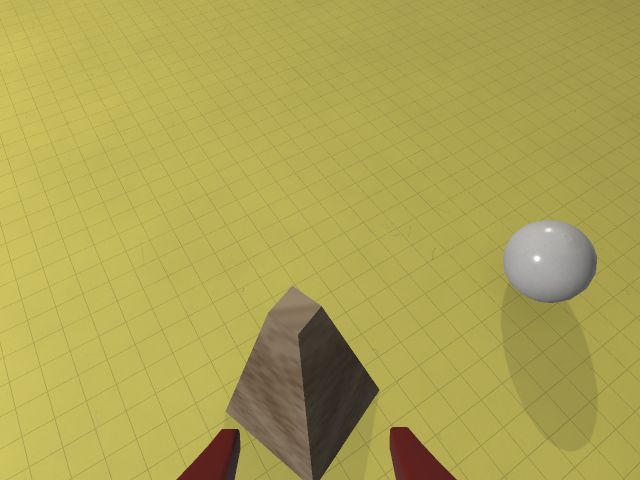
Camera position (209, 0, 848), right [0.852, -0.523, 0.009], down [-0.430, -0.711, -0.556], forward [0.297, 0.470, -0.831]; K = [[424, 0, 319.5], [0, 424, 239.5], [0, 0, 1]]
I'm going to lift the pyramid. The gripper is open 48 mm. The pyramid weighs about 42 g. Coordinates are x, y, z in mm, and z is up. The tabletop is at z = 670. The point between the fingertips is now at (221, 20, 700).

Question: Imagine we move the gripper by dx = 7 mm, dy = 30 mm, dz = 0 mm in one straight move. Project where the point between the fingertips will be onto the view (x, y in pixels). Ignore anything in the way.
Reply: (289, 349)

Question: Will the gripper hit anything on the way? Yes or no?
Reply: Yes

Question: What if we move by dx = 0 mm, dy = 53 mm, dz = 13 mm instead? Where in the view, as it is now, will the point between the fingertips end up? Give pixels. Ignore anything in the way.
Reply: (237, 292)

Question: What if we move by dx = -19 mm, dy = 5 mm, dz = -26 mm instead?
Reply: (264, 466)

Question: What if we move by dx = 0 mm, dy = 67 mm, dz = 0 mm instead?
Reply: (227, 280)
